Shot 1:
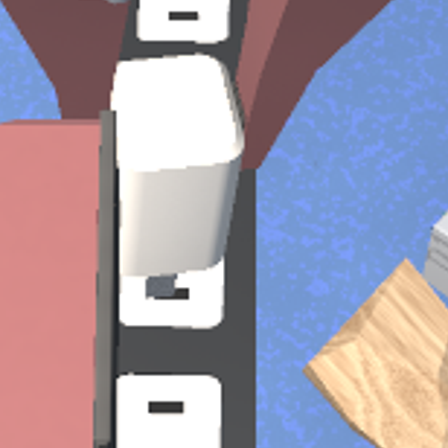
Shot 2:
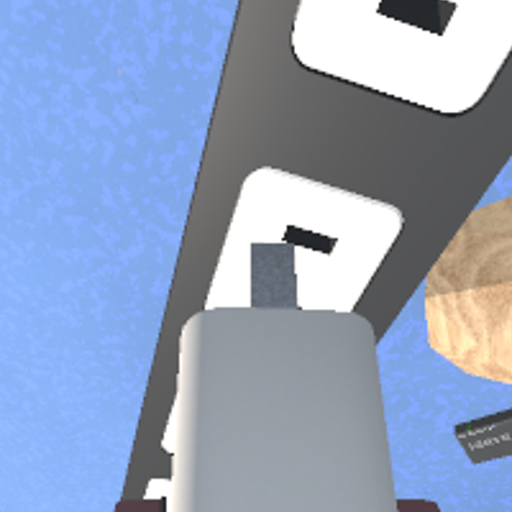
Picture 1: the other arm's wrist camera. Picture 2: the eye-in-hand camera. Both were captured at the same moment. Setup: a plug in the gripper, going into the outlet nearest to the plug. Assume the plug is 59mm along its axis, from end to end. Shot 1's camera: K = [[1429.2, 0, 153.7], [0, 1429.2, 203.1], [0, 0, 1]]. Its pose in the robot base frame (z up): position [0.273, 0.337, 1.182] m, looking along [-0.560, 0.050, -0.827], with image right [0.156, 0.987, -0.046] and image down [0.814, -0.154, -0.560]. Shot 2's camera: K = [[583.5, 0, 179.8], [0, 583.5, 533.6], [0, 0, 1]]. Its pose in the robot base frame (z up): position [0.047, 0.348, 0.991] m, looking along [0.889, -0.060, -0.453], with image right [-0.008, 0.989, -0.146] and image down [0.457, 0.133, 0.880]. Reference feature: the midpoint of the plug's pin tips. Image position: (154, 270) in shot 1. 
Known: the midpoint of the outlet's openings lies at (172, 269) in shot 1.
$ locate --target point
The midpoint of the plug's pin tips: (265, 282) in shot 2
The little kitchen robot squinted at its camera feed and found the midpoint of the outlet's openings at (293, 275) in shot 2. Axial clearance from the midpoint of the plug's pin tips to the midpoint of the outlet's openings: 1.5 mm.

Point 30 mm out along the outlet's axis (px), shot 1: (167, 192)
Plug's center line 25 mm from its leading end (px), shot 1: (161, 207)
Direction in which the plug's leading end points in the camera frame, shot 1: [-0.06, 0.56, 0.83]
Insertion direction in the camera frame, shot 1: [0.05, 0.56, 0.83]
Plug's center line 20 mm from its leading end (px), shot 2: (268, 384)
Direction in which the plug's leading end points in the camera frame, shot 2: [0.05, -0.90, 0.44]
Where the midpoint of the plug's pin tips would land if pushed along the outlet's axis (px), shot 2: (266, 275)
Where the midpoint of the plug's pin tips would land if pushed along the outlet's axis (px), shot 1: (155, 273)
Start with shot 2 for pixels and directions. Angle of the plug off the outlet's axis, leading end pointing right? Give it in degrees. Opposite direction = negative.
-6
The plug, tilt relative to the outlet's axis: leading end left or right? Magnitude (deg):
6° left
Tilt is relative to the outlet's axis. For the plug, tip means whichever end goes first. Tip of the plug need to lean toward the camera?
No
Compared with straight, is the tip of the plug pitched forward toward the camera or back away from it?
The tip is pitched forward toward the camera.
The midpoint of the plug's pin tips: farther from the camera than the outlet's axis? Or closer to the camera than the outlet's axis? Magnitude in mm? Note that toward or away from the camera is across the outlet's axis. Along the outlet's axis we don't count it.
0.2 mm farther
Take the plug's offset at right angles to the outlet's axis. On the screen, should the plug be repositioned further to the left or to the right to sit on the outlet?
It should be repositioned further to the right.
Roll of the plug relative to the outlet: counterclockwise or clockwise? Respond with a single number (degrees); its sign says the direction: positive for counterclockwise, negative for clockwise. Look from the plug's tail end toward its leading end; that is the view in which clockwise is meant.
+12
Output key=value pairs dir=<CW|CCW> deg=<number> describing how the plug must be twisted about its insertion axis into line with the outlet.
dir=CW deg=12
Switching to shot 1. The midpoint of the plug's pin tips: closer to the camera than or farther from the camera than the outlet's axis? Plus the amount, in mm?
0.9 mm closer
